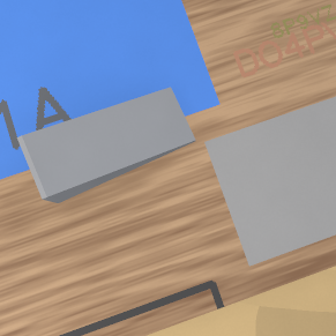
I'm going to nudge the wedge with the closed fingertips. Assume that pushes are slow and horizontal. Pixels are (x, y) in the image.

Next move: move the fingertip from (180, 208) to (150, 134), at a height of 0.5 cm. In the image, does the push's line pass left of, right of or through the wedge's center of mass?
Right of it

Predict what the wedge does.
It slides, and turns counterclockwise by about 25° (seen from above).
